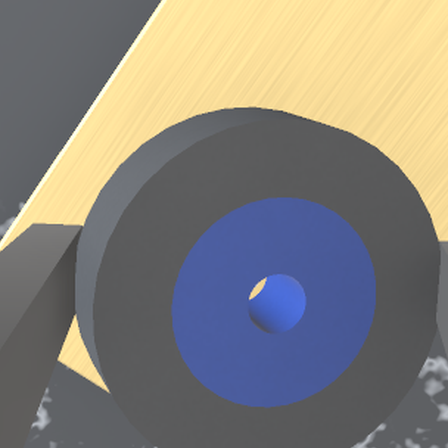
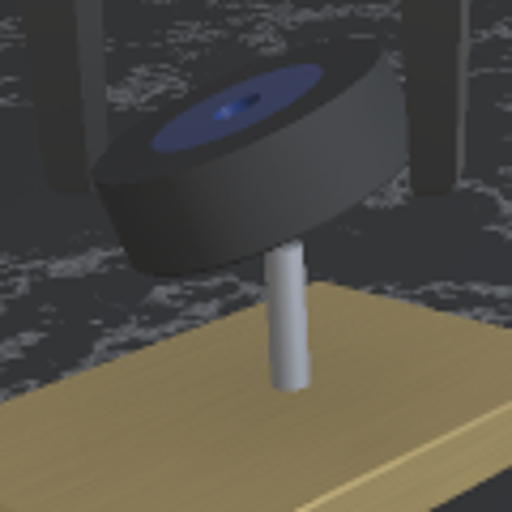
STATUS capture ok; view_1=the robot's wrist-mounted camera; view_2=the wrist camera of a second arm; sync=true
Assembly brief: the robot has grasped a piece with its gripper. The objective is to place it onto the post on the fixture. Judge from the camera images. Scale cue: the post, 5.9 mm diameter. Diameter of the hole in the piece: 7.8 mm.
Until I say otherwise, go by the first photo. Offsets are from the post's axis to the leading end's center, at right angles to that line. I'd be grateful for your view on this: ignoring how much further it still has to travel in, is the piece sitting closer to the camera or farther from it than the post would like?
closer

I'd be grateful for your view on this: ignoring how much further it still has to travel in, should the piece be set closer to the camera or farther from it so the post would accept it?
farther

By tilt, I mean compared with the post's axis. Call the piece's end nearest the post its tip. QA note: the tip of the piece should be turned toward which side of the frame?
Right

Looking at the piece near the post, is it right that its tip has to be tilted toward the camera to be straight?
Yes

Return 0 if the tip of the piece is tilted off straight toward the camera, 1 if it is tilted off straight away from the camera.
1
